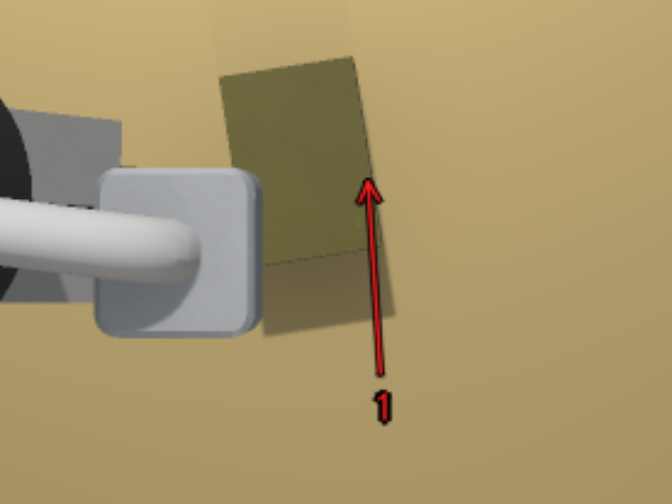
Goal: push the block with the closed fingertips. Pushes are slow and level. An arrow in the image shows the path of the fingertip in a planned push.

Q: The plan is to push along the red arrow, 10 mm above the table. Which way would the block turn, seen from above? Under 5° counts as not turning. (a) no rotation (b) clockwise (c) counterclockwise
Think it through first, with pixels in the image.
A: The push goes from [380, 374] to [368, 181].
In the image, it goes mostly up.
The center of mass is at [302, 163].
The push's line passes right of the center of mass.
Pushing up, right of the center of mass, turns it counterclockwise.
Answer: c
